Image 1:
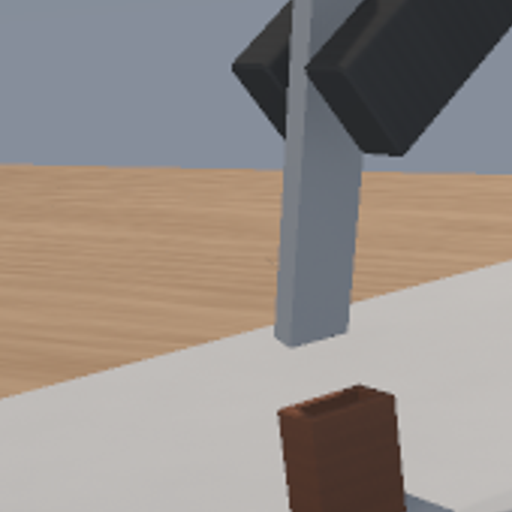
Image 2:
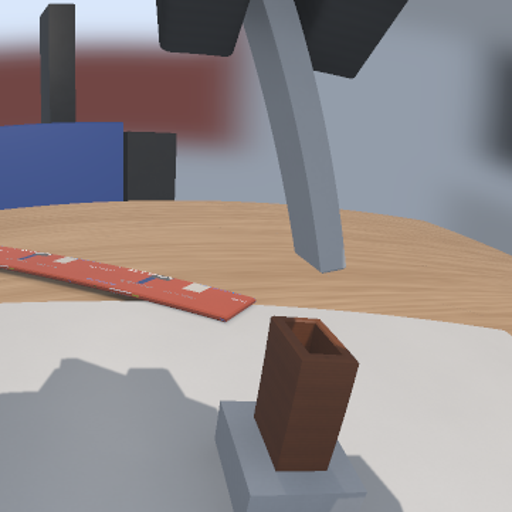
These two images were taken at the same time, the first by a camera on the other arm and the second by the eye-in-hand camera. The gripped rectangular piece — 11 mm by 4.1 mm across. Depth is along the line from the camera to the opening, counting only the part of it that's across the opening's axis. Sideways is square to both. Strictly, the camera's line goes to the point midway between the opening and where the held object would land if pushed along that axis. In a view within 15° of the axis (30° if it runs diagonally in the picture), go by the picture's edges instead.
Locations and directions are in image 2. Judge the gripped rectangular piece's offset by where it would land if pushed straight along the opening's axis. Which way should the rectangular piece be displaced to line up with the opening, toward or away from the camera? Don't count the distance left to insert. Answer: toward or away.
toward
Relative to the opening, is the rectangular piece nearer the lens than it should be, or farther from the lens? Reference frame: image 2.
Farther
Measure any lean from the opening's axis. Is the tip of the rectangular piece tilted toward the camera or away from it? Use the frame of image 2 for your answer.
away
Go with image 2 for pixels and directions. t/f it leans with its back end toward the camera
true
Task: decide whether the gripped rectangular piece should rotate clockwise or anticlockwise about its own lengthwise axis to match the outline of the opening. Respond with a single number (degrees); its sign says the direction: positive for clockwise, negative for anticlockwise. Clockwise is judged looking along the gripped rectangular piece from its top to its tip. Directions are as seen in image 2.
0.7
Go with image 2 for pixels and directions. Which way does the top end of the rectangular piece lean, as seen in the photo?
Left
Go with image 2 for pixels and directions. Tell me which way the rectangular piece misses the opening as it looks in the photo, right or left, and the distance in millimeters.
Left, 1.0 millimeters
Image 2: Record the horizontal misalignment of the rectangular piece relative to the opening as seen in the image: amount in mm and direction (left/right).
1.0 mm left
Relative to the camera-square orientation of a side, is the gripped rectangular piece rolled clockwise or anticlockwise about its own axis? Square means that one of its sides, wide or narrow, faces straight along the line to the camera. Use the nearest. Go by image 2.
Anticlockwise
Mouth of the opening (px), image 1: [336, 401]
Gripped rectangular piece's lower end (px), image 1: [311, 336]
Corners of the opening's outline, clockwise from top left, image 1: [293, 408], [357, 388], [378, 394], [314, 414]
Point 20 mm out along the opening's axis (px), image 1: [322, 277]
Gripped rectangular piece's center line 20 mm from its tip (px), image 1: [319, 216]
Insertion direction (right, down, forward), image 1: [0.08, 0.93, 0.35]
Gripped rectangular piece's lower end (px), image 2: [319, 261]
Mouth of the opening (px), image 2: [312, 335]
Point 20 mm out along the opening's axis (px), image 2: [333, 210]
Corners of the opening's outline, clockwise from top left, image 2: [284, 319], [315, 321], [344, 354], [310, 352]
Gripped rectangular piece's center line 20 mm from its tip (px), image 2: [297, 132]
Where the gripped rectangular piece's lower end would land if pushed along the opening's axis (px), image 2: [307, 328]
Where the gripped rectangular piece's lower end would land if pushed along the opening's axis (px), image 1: [319, 405]
